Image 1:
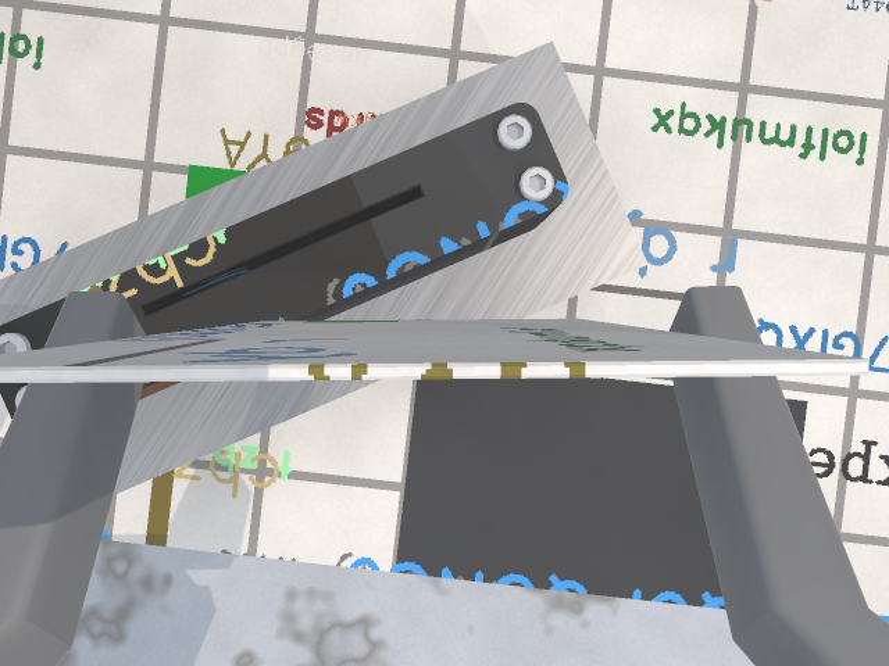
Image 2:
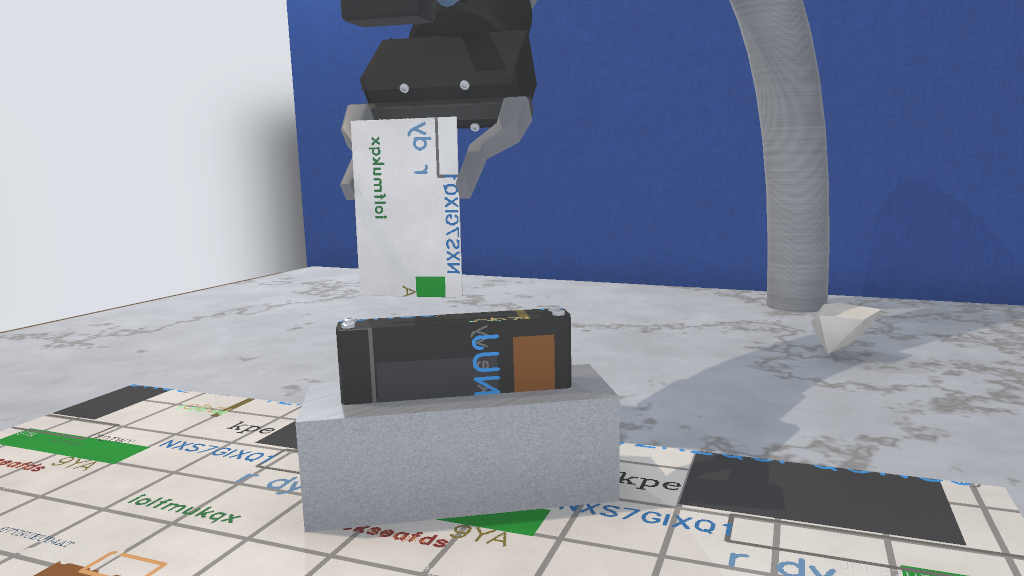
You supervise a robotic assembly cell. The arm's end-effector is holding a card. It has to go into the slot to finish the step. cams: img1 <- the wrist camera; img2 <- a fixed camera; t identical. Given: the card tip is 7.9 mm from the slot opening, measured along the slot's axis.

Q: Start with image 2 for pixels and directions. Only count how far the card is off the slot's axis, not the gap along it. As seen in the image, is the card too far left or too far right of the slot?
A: Too far left

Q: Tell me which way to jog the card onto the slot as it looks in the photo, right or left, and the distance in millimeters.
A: Right, 19 millimeters

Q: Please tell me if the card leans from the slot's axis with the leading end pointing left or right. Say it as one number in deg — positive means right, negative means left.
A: -1

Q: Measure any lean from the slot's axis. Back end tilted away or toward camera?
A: away

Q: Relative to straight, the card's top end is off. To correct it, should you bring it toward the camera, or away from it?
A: toward

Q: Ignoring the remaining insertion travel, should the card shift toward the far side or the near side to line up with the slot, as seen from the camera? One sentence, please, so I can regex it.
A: It should shift toward the near side.

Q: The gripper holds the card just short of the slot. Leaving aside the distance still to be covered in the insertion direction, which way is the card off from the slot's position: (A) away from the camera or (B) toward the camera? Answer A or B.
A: A

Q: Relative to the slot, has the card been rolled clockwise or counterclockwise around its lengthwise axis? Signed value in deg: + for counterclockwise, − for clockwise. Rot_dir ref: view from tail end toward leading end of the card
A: -23

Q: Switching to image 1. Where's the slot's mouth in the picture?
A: (281, 250)

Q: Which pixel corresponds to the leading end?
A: (420, 322)

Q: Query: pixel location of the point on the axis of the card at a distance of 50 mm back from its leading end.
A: (408, 337)

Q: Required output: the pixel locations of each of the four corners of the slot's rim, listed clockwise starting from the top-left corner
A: (143, 305), (416, 186), (420, 196), (147, 314)

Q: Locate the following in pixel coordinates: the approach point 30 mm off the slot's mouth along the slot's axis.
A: (236, 230)

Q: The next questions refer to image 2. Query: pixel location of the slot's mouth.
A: (450, 319)

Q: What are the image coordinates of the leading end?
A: (410, 296)

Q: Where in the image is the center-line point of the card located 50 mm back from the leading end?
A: (406, 194)

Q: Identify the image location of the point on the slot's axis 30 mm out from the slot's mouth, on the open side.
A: (447, 256)

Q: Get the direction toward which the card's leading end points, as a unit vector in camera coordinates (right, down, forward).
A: [0.02, 0.99, 0.15]

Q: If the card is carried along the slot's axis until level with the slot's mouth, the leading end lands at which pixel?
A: (411, 312)

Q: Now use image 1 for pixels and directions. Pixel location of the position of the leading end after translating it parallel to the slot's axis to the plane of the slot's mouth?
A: (421, 322)

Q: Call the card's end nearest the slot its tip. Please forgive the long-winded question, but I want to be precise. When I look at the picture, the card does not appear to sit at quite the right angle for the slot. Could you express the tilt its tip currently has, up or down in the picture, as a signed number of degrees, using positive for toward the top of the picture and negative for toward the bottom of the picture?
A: +2°

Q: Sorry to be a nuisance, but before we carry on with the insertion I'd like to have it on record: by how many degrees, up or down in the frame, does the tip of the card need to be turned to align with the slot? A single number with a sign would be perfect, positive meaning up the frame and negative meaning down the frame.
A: -2°
